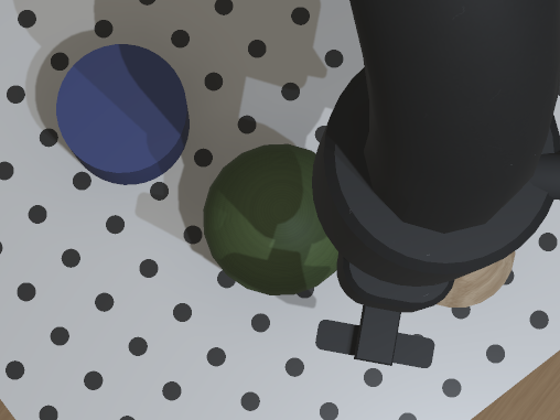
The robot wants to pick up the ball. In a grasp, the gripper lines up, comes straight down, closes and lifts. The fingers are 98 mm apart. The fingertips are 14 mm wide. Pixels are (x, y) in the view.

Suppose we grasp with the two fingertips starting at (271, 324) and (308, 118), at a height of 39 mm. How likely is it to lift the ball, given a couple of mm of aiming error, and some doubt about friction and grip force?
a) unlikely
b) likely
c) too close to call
b
